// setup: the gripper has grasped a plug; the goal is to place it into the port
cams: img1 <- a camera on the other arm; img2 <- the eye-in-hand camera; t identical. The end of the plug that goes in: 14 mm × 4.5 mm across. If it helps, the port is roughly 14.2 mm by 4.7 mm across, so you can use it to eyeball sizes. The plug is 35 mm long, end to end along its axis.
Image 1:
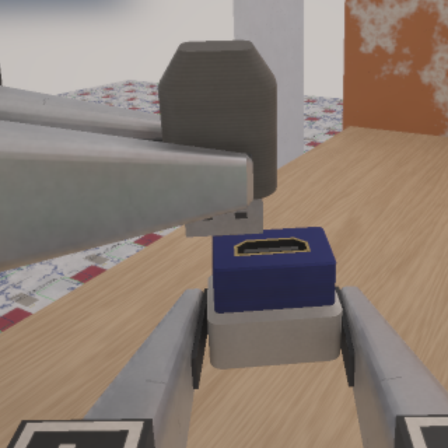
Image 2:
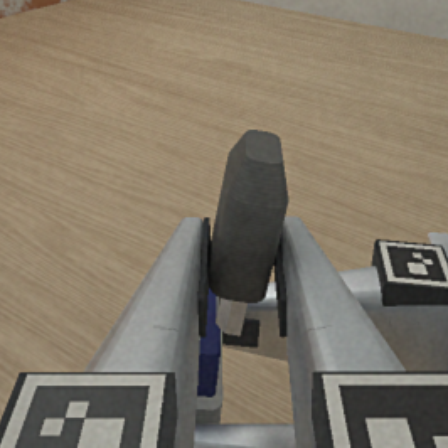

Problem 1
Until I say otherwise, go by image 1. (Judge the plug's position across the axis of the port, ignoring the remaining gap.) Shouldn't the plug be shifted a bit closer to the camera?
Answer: No
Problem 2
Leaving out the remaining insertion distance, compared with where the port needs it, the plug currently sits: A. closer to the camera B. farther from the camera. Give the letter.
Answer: A
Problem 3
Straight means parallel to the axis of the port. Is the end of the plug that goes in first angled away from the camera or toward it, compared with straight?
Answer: away
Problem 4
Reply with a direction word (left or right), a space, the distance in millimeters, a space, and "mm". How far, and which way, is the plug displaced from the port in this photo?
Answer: left 9 mm
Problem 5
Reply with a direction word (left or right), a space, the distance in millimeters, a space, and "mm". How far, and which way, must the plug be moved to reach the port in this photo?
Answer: right 9 mm
